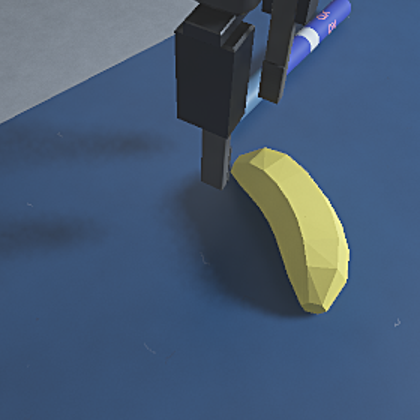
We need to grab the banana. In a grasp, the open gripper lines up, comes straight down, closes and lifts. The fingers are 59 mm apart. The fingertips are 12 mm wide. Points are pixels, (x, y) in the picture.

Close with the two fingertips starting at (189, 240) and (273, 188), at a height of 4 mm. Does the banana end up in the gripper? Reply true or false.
false
